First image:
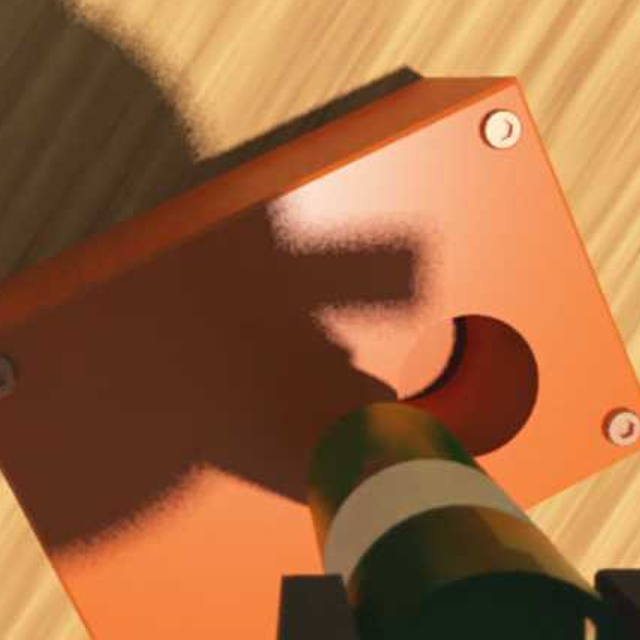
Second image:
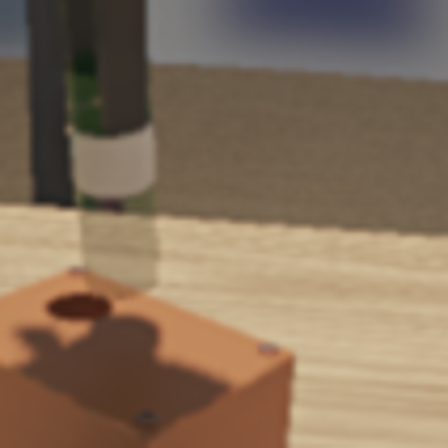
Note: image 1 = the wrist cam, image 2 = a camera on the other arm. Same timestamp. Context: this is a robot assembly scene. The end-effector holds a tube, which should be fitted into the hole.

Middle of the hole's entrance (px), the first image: (469, 387)
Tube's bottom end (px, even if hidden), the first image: (386, 481)
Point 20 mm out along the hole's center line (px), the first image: (526, 431)
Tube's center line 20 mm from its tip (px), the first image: (410, 527)
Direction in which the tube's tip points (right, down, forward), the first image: [-0.01, -0.01, 1.00]
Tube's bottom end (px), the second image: (122, 279)
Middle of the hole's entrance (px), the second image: (79, 306)
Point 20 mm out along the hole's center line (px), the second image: (77, 243)
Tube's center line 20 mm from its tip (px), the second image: (117, 217)
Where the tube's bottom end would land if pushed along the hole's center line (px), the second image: (122, 325)
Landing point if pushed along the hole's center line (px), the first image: (357, 445)
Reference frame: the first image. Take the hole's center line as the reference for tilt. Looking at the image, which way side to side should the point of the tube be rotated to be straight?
Left
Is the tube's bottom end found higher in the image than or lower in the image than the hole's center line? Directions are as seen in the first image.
Lower
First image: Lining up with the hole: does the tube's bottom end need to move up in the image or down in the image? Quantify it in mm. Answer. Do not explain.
8 mm up
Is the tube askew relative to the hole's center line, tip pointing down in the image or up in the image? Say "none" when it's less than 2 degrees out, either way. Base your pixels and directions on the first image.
Down
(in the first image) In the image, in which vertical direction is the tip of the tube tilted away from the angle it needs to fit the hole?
Down
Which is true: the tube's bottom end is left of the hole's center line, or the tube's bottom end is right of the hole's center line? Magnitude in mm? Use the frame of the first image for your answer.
16 mm left
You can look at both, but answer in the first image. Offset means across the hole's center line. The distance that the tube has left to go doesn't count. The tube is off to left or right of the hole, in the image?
Left
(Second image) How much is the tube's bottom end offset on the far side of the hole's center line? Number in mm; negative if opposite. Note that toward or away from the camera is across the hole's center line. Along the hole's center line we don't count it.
-13
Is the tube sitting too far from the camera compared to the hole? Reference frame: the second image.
No
